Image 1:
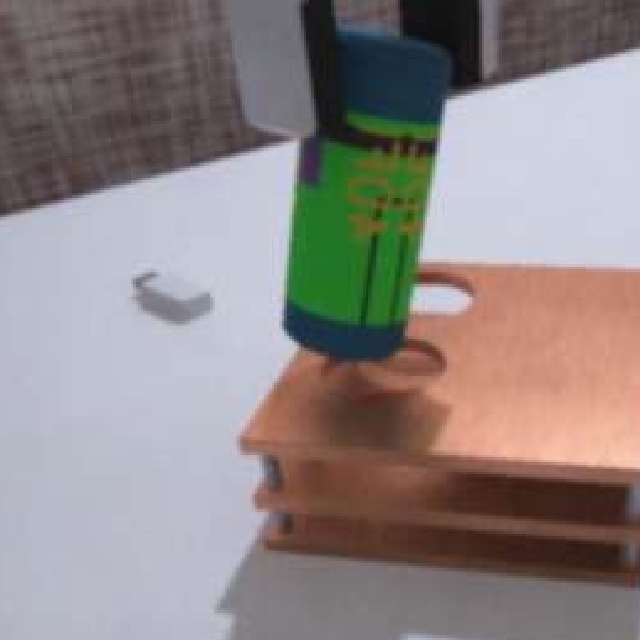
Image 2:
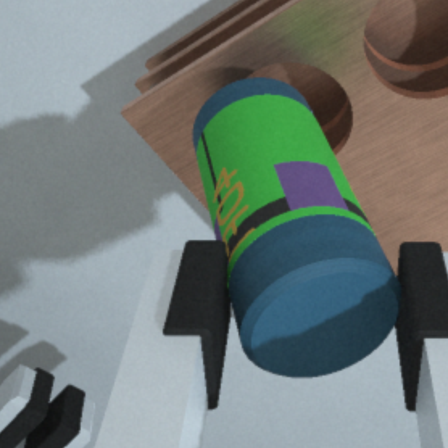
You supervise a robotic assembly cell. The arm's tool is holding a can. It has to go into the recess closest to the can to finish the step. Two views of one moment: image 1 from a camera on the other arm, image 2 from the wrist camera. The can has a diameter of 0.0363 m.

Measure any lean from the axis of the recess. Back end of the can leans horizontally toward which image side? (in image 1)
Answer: Right
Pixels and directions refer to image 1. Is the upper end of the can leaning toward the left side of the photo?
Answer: No
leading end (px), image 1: [342, 340]
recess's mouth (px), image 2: [290, 119]
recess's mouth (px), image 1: [383, 366]
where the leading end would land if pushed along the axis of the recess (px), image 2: [255, 108]
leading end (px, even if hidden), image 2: [252, 127]
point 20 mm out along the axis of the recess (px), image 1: [376, 306]
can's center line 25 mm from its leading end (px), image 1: [354, 255]
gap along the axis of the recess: 12.2 mm
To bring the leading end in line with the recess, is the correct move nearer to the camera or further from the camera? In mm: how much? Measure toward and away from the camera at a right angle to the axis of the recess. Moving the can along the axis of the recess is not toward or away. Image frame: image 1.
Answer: further, 3.6 mm
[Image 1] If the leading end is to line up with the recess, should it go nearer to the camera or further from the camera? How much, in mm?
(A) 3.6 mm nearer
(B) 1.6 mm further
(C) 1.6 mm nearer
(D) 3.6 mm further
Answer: D
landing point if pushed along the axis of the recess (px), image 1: [347, 376]
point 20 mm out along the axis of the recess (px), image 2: [288, 152]
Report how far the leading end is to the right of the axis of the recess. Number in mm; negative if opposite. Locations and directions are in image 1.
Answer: -11.3
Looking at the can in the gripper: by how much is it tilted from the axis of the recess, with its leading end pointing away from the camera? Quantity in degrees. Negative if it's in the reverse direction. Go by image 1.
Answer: -6
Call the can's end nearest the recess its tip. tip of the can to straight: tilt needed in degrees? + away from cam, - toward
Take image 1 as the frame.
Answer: +6°
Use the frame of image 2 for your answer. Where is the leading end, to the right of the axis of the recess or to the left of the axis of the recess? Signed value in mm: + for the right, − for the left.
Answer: -11.6
